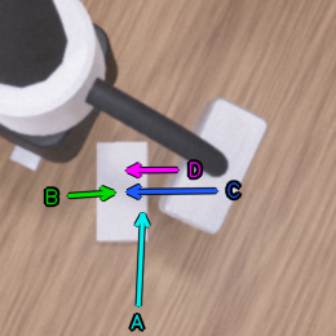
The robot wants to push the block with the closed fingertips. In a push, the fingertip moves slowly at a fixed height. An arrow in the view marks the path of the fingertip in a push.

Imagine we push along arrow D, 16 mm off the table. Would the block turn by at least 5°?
Yes
